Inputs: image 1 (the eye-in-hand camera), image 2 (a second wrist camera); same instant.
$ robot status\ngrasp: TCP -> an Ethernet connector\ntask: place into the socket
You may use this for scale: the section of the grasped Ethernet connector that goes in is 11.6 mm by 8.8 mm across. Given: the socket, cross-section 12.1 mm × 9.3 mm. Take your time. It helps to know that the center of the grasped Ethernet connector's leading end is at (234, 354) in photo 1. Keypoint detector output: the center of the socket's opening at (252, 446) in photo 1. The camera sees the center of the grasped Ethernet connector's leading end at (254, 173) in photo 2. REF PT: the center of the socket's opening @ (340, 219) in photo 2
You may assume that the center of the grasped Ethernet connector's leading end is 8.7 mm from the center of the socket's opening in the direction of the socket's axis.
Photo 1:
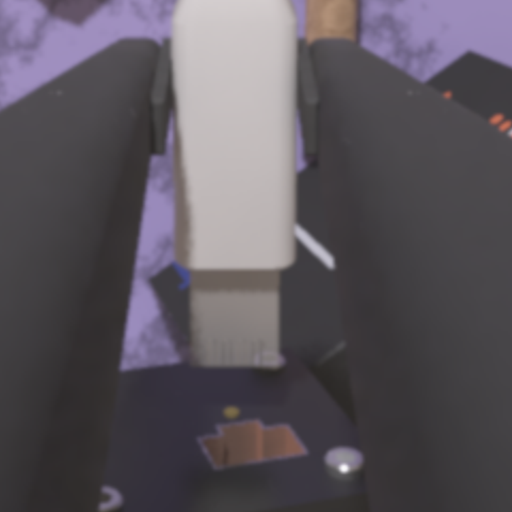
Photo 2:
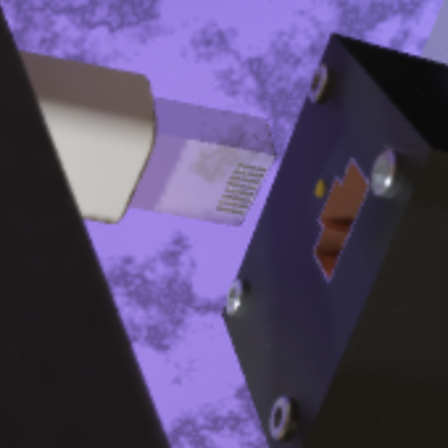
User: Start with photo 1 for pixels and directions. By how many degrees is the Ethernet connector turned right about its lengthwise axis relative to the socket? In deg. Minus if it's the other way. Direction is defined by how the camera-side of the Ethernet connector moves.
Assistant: -18
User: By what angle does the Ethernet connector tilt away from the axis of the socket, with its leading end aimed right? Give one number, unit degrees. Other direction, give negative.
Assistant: 1
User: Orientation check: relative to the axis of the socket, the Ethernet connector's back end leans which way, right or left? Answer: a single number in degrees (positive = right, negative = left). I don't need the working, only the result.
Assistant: -1
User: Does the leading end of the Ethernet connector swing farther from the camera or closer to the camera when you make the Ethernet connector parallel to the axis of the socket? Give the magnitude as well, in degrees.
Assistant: closer, 5°
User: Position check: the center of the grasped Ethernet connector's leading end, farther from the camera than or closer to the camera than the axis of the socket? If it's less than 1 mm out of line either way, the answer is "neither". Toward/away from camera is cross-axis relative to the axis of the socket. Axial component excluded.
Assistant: farther
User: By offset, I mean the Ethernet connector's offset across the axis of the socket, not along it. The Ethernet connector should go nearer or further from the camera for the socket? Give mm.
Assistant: Nearer, 7.3 mm.
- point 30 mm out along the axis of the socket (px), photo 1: (257, 220)
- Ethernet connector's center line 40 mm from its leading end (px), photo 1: (234, 69)
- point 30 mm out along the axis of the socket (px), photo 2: (87, 153)
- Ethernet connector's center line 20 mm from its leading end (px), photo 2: (92, 142)
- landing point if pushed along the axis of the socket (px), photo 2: (323, 191)
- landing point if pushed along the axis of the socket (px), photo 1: (233, 416)
